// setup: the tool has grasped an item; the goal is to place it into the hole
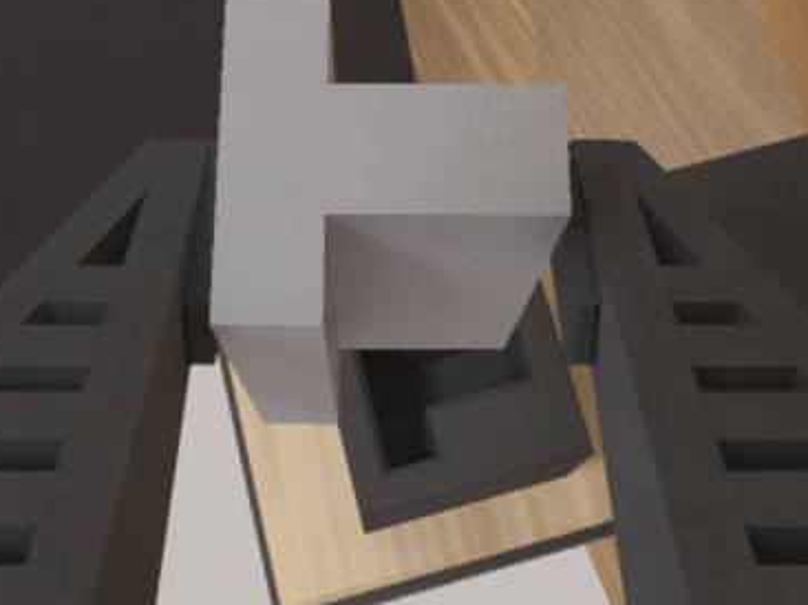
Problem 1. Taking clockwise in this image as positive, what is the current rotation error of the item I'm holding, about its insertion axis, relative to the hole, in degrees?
+15.0°

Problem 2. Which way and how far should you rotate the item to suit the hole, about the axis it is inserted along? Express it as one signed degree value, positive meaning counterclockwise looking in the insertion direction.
+15.0°

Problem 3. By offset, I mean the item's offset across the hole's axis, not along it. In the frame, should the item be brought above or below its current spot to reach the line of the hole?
Above

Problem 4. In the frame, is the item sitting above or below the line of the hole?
Below

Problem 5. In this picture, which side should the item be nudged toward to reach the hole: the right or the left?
It should be nudged toward the right.
